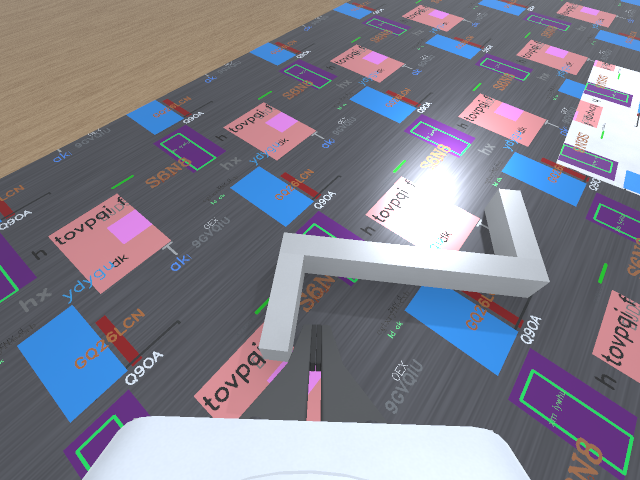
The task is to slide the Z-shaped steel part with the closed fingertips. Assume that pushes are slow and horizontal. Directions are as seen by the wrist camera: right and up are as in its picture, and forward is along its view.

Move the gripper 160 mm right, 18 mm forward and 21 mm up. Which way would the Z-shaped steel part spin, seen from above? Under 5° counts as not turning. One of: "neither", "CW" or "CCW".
neither

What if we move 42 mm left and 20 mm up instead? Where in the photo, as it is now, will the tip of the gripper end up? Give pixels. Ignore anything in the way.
(236, 289)

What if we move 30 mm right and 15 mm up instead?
(374, 298)

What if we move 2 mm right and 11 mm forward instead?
(321, 322)

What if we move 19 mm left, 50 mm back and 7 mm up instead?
(264, 348)
